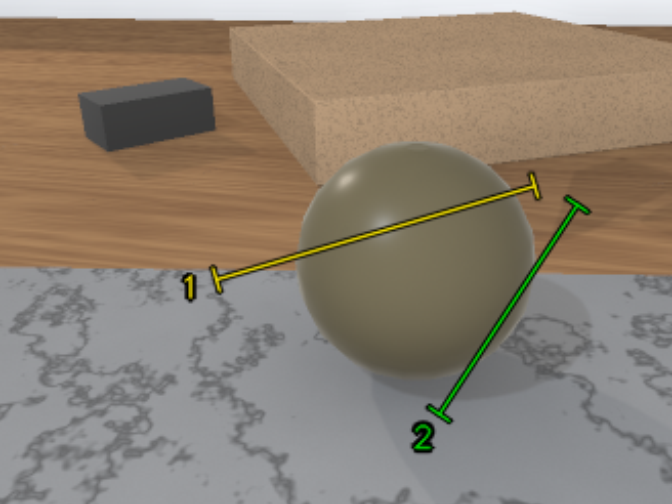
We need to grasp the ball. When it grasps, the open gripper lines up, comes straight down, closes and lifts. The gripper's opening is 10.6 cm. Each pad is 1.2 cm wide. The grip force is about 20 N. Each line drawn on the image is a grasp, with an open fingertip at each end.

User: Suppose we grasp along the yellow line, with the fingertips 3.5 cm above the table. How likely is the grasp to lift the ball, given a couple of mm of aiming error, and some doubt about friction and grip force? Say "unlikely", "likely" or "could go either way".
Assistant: likely
